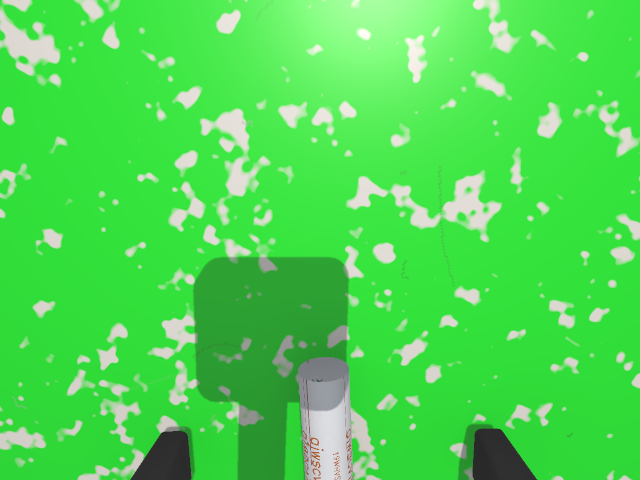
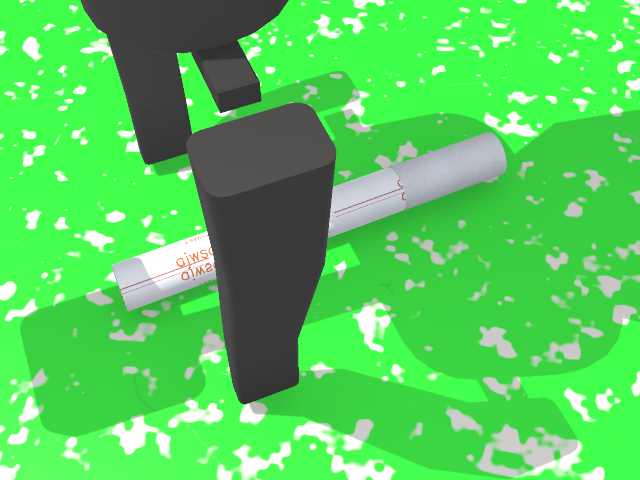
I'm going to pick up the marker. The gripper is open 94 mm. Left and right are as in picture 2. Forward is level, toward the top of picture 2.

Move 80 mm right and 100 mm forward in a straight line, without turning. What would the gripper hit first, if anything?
The marker
